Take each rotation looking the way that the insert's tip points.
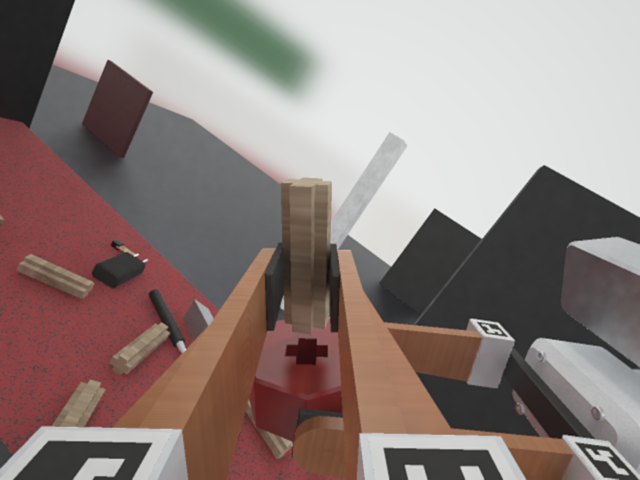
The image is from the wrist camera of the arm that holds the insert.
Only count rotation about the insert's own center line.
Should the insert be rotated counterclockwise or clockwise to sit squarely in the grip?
counterclockwise
